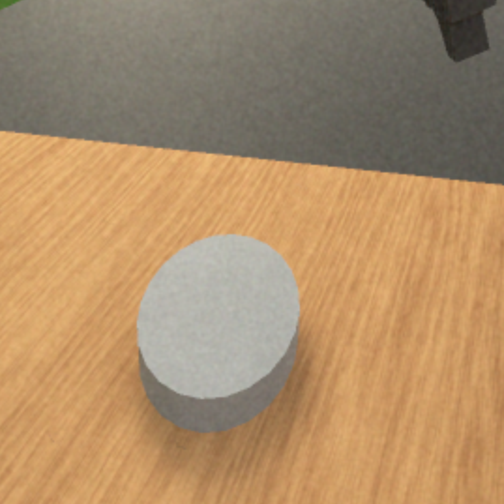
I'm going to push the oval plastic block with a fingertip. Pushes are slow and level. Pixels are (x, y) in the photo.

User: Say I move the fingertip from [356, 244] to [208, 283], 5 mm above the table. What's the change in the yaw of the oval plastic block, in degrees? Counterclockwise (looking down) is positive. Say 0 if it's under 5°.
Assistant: 27
